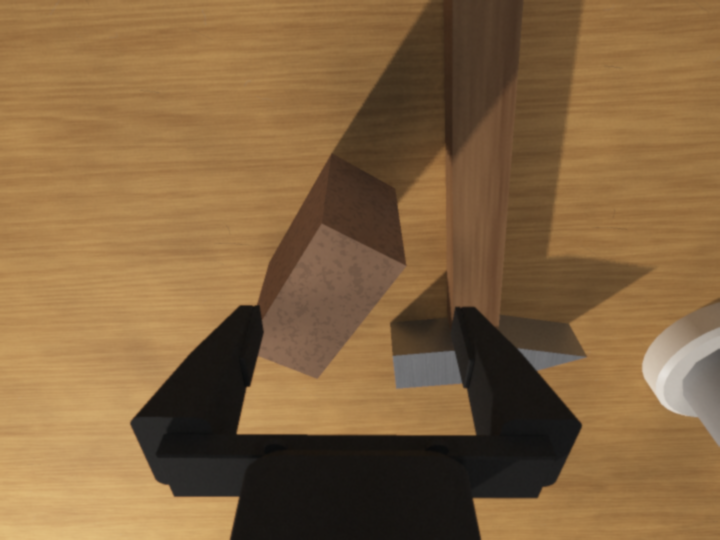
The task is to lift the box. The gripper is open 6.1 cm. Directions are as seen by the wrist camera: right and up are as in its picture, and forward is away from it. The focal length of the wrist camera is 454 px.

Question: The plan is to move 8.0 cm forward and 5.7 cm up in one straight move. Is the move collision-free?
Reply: No.

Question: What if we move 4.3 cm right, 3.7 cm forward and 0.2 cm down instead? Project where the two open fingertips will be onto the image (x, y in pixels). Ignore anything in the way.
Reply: (389, 312) and (541, 313)

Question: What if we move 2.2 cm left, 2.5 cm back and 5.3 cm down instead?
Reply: (160, 529) and (390, 530)

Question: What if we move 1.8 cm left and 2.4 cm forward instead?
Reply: (229, 311) and (392, 312)

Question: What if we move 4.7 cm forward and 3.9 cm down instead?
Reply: (286, 398) and (429, 399)
